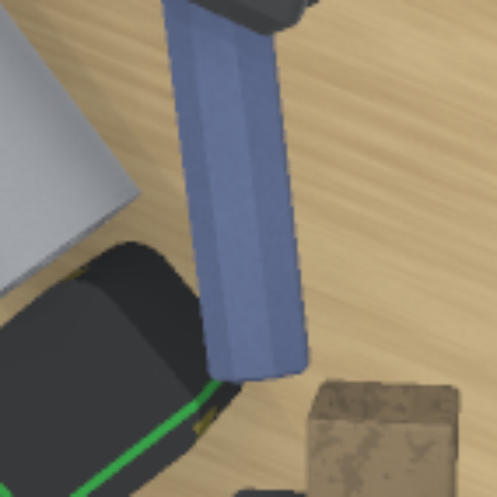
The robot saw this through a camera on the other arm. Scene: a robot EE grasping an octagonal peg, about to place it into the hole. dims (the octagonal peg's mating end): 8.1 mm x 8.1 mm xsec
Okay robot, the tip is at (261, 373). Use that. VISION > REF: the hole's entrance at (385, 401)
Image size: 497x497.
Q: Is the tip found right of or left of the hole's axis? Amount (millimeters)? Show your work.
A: Tip at (261, 373), hole at (385, 401)
Gap along the axis ≈ 1.8 mm
Pushed straight in, it lands at (261, 394)
Its miss has a component of 124.4 px left
Scale that way ≈ 11.88 px/mm
Offset = 124.4 / 11.88 = 10.5 mm
=> 10.5 mm left

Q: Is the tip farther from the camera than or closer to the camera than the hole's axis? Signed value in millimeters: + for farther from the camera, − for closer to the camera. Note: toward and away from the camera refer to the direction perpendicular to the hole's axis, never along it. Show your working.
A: Tip at (261, 373), hole at (385, 401)
Gap along the axis ≈ 1.8 mm
Pushed straight in, it lands at (261, 394)
Its miss has a component of 5.5 px farther from the camera
Scale that way ≈ 3.46 px/mm
Offset = 5.5 / 3.46 = 1.6 mm
=> 1.6

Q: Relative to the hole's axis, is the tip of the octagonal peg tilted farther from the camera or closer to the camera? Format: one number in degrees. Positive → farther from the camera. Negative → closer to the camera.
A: -7

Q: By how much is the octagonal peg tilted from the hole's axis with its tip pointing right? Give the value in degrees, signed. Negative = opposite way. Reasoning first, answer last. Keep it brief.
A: Tip at (261, 373)
20 mm back along its center line: (232, 131)
If it were straight, that would be at (259, 133)
The difference has a component of 29.1 px left
At about 12.53 px/mm, that's 29.1 / 12.53 = 2.3 mm
Its back end leans asin(2.3 / 20) = 7° that way, so its tip points right
=> 7

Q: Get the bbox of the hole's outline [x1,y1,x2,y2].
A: [328, 385, 441, 419]

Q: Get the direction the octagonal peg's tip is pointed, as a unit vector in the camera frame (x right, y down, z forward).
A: [0.08, 0.96, 0.27]

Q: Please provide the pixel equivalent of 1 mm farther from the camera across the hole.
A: 3.5

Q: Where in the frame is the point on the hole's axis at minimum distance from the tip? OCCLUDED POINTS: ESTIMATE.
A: (386, 381)
